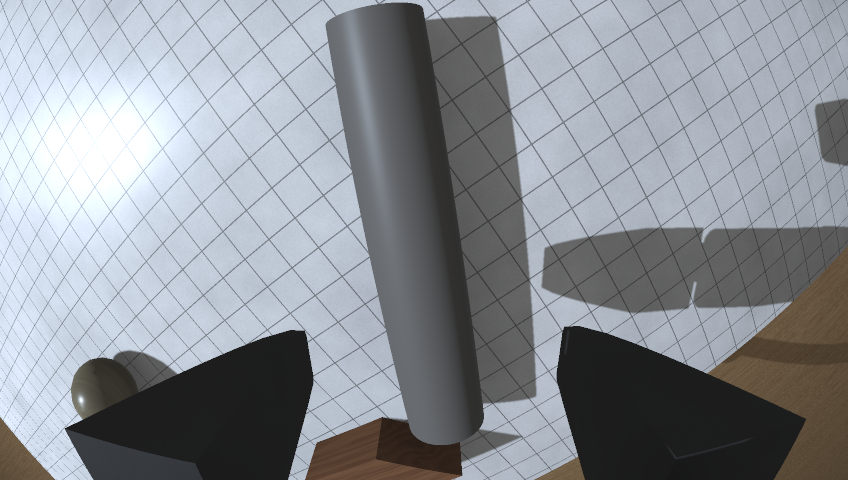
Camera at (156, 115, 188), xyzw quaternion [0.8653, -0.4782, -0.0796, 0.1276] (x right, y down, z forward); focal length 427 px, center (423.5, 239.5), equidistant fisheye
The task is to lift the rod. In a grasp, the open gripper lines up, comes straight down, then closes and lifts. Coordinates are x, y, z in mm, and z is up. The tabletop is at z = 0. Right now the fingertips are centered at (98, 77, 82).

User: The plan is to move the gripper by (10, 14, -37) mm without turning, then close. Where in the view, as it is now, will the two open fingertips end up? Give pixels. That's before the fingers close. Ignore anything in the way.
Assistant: (312, 264) and (518, 261)

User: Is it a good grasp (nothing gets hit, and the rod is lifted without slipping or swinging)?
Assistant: No.
